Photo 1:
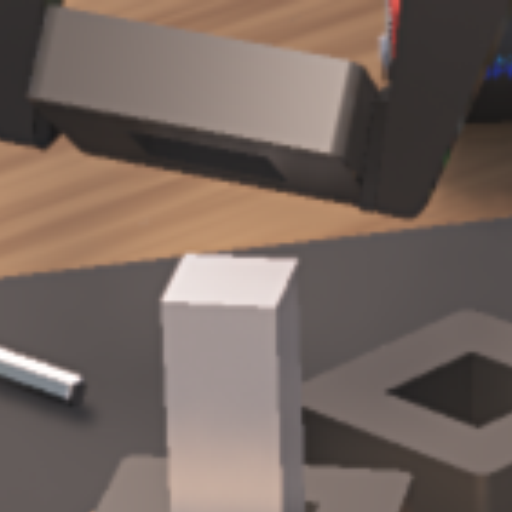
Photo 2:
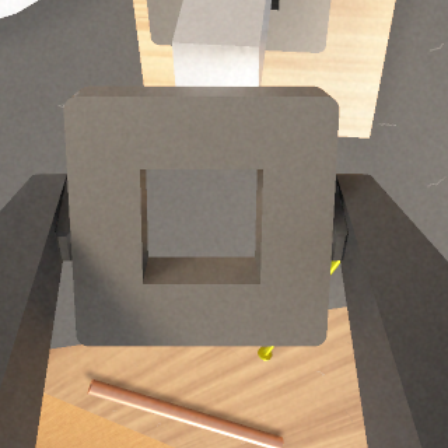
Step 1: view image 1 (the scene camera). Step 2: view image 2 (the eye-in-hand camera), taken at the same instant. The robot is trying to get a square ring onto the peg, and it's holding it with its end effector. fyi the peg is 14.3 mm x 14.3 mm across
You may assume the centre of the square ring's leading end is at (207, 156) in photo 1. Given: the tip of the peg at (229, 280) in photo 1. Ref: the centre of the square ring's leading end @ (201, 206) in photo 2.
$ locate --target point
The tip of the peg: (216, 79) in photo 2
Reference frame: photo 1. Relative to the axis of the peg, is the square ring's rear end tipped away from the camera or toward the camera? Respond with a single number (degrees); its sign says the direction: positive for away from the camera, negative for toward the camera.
30.5
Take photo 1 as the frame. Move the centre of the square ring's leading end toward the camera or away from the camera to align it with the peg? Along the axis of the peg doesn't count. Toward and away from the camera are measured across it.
away
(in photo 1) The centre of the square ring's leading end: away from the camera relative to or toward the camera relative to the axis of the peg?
toward
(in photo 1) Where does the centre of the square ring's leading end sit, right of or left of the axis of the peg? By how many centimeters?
left, 0.2 cm
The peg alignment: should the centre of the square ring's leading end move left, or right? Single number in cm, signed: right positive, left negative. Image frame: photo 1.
0.2
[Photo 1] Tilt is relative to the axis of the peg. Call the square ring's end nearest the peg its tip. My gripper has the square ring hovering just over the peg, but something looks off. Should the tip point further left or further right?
Further right.
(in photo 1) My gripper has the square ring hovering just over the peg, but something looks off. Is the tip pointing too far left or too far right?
Too far left.
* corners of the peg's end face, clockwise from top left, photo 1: (185, 254), (297, 260), (275, 306), (161, 300)
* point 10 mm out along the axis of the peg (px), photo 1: (227, 205)
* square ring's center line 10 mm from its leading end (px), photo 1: (224, 75)
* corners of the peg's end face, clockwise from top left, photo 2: (171, 42), (259, 47), (257, 113), (177, 108)
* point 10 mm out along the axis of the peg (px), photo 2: (208, 119)
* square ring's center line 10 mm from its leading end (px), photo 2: (201, 225)
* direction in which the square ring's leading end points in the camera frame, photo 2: [0.00, -0.29, 0.96]
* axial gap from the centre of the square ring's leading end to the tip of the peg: 2.0 cm
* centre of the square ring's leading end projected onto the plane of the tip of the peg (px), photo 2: (216, 120)
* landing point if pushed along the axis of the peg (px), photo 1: (213, 311)
